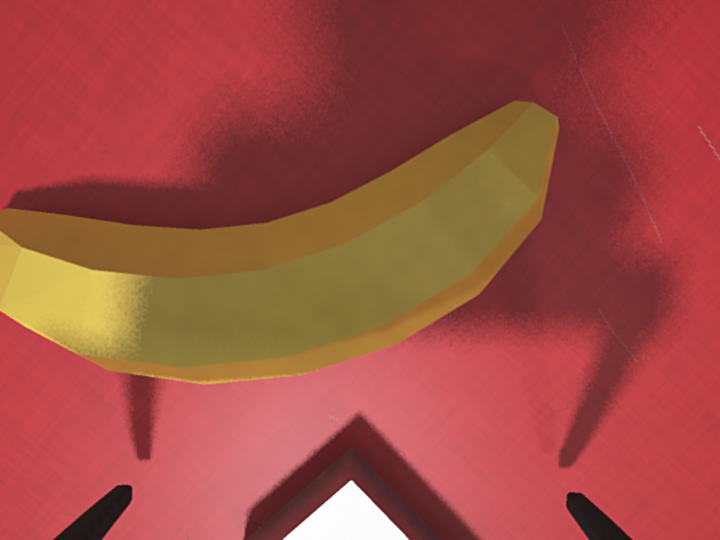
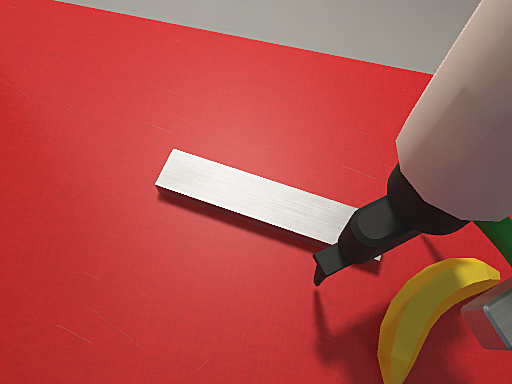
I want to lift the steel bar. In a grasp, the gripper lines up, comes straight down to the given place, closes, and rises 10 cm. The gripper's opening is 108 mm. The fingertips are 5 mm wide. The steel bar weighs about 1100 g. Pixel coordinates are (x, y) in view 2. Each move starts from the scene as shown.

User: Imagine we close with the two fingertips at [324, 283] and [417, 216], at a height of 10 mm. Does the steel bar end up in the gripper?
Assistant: No.

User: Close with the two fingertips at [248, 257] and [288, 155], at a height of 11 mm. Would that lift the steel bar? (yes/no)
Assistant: yes

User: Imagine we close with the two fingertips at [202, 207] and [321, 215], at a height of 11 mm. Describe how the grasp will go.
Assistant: A finger hits the steel bar on the way in.
